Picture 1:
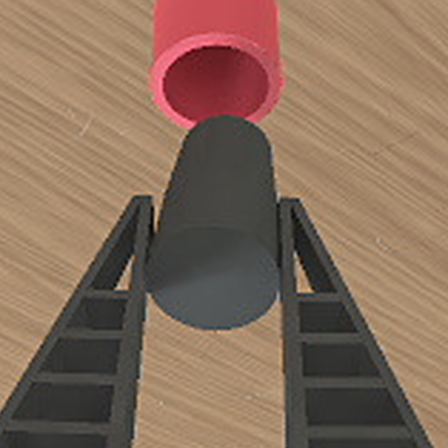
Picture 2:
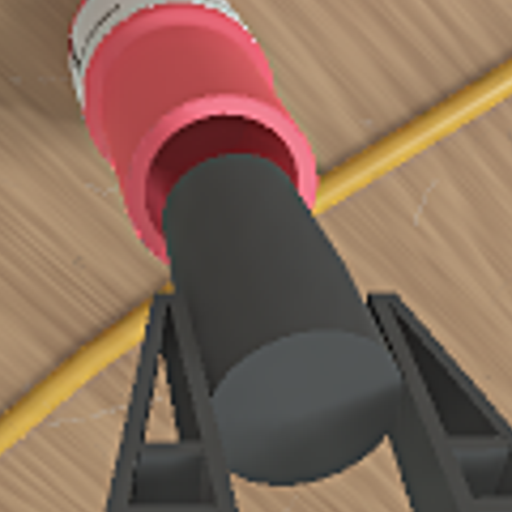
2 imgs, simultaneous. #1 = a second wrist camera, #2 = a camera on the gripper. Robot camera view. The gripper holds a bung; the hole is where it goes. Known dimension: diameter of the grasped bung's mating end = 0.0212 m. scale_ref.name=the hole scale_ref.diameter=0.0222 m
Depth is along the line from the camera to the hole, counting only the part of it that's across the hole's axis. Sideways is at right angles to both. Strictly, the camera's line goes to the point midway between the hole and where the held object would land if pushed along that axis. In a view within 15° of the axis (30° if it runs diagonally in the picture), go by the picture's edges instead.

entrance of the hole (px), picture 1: (215, 86)
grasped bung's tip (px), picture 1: (226, 154)
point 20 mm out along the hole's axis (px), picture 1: (216, 155)
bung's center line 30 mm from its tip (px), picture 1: (215, 248)
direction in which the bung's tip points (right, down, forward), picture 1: [0.05, -0.59, 0.81]
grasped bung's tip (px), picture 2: (229, 212)
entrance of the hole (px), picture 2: (222, 189)
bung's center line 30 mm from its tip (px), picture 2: (286, 361)
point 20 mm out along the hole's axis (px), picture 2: (247, 243)
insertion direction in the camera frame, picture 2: [0.03, -0.42, 0.91]
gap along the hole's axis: 16.7 mm
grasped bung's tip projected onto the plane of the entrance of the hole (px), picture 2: (209, 169)
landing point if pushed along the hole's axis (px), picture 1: (225, 97)
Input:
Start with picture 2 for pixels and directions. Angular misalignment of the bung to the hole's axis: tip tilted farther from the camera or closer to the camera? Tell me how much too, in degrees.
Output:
closer, 13°
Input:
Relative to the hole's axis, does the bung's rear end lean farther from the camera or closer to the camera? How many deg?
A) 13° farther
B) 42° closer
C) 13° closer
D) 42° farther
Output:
A
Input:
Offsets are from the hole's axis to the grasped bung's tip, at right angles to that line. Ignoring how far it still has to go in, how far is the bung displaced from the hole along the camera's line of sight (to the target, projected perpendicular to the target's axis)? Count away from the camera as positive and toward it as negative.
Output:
-3.6 mm
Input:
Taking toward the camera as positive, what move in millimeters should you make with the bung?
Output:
-3.6 mm
